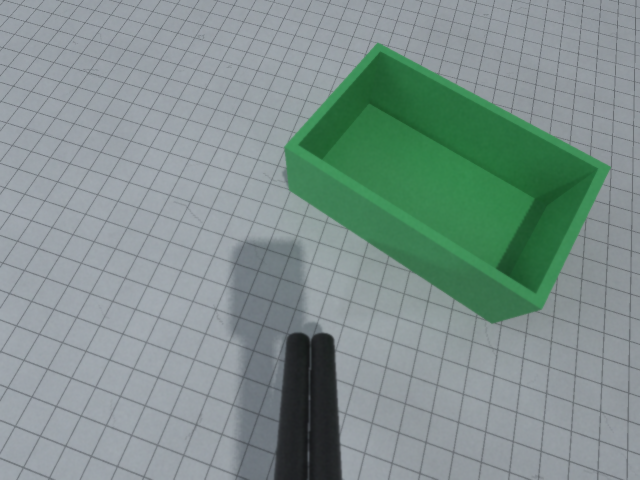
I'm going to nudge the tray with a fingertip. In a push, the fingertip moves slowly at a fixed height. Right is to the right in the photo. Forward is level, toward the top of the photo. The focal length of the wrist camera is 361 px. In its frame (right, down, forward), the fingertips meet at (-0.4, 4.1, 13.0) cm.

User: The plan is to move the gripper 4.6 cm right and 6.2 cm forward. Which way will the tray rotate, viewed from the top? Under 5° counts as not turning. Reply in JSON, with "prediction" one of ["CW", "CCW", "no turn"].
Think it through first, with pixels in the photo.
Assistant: The push goes from (310, 354) to (419, 201).
In the photo, it goes mostly up.
The center of mass is at (430, 184). Projected to the push's height, it's at (439, 170).
The push's line passes through the center of mass.
Pushing up, through the center of mass, slides it with almost no turn.
Answer: {"prediction": "no turn"}

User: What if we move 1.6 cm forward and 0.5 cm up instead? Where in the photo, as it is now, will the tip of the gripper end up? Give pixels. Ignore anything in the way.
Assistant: (310, 307)

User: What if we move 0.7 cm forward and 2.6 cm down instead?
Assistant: (310, 341)
